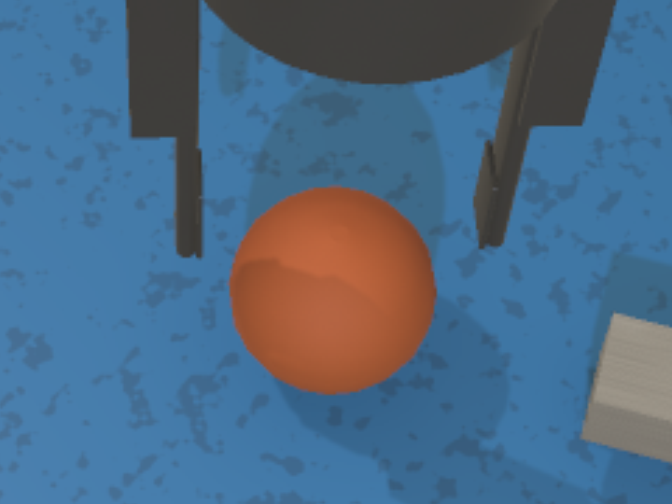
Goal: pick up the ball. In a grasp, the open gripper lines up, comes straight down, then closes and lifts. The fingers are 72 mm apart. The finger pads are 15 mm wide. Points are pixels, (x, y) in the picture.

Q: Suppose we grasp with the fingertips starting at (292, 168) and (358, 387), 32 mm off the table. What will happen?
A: It's held firmly, and lifts cleanly.
